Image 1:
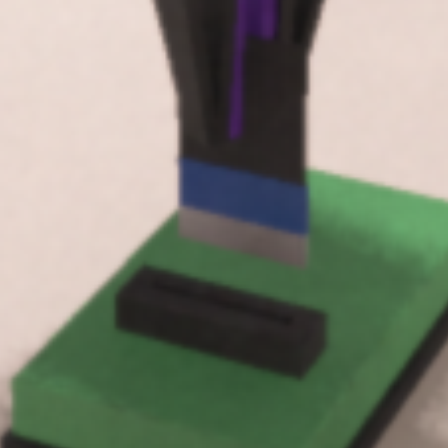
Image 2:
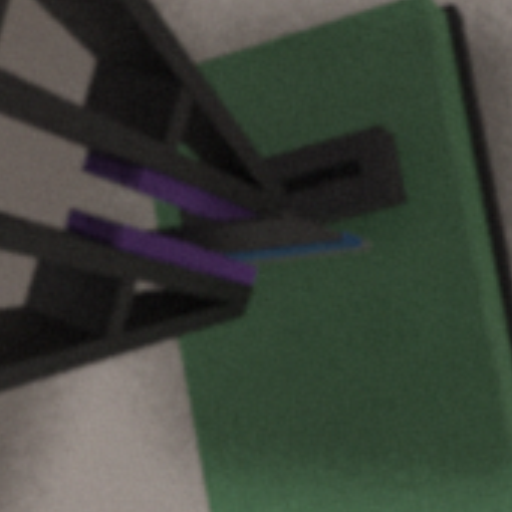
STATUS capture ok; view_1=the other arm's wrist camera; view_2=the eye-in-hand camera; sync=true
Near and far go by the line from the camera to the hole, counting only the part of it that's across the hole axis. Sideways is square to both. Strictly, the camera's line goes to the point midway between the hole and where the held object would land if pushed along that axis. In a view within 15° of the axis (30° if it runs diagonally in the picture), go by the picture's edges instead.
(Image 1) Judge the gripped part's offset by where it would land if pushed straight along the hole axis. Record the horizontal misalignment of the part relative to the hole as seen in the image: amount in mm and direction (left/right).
2.4 mm right
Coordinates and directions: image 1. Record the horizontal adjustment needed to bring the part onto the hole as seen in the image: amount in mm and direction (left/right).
2.4 mm left
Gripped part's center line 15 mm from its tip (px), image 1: (241, 129)
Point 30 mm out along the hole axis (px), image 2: (123, 114)
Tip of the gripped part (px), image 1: (242, 250)
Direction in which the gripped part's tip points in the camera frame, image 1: [0.03, 0.94, 0.35]
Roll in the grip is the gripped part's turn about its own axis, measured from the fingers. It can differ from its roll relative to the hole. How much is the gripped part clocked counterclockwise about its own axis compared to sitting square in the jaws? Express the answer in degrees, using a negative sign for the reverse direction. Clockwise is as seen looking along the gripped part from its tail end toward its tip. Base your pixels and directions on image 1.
24
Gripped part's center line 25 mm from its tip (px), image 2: (188, 230)
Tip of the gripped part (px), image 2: (290, 256)
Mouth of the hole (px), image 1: (220, 300)
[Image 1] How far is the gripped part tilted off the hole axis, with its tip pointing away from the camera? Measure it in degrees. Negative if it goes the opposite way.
-5
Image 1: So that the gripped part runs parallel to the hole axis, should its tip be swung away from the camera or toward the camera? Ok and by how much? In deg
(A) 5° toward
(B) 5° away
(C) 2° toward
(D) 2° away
B
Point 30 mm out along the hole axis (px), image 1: (225, 59)
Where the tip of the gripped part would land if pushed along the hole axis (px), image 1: (241, 268)
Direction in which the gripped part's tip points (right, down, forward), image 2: [0.22, -0.07, 0.97]
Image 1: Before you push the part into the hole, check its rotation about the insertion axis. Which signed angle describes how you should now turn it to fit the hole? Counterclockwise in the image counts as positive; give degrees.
+7°
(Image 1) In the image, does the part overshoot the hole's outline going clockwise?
Yes.
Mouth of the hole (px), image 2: (278, 188)
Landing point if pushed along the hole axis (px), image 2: (299, 259)
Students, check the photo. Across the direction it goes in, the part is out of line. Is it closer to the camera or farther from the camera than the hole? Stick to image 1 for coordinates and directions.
Farther
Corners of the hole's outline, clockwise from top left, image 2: (200, 202), (357, 158), (360, 173), (203, 217)
